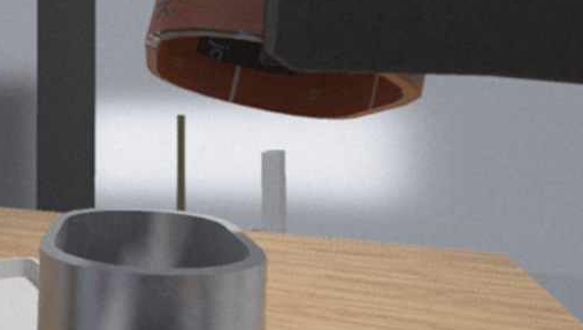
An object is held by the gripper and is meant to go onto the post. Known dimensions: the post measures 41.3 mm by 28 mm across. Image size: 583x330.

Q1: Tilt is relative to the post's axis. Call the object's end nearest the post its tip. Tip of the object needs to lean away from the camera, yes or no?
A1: Yes
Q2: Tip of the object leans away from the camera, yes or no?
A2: No
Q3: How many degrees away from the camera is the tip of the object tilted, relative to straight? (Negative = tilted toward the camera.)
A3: -6°
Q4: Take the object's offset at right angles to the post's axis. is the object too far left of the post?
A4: no
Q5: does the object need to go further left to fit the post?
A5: yes
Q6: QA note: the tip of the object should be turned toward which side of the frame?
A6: Right
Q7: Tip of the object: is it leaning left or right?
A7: Left.
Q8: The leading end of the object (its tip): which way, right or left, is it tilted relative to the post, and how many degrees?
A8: Left, 12°
